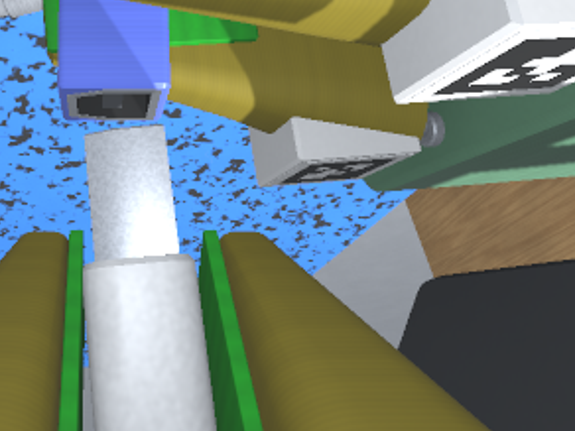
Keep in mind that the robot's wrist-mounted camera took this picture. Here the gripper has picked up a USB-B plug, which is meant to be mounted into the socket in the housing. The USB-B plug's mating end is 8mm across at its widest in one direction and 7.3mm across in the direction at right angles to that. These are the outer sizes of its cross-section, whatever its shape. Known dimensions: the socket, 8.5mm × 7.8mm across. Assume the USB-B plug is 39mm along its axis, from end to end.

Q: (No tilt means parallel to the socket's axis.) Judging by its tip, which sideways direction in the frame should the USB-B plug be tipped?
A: Right
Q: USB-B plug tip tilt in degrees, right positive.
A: -5.2
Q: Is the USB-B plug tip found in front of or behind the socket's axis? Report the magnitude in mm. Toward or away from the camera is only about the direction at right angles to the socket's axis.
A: In front, 8 mm
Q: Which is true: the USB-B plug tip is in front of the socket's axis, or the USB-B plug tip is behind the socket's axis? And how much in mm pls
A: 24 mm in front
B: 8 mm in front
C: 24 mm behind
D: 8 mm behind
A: B
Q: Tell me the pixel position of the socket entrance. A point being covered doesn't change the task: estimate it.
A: [112, 106]
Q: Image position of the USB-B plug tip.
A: [122, 138]
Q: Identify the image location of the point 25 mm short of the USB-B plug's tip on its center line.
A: [150, 415]
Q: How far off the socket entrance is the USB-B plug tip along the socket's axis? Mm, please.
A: 6 mm
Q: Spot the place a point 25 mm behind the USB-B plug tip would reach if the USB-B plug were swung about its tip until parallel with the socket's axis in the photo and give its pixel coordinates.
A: [124, 416]
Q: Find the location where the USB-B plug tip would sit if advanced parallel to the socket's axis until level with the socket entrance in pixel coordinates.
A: [121, 81]
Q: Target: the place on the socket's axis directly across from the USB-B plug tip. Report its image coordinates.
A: [113, 157]
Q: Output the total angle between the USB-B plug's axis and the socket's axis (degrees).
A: 5.2°
